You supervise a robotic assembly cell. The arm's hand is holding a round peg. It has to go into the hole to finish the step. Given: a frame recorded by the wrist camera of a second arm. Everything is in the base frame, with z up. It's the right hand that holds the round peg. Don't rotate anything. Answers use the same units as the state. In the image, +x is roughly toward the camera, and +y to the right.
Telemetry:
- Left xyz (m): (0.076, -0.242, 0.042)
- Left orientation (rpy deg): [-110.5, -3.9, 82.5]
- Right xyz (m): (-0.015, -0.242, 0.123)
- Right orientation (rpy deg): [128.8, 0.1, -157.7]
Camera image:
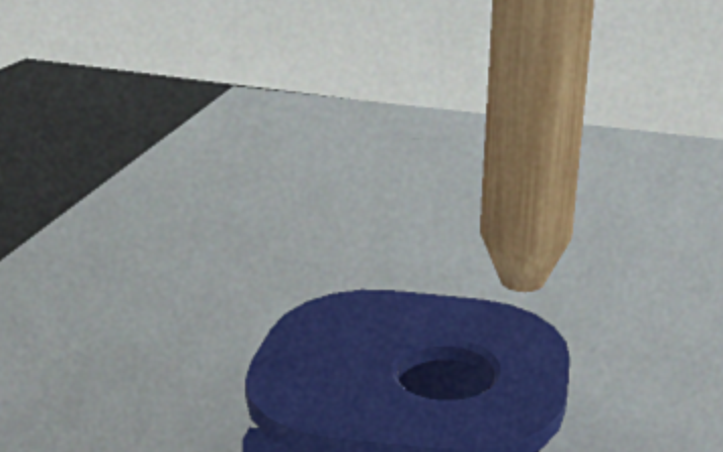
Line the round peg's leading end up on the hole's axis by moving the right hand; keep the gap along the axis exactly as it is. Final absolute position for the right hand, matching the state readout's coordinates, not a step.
(-0.018, -0.252, 0.123)
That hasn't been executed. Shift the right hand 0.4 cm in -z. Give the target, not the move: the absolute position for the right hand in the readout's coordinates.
(-0.015, -0.242, 0.119)
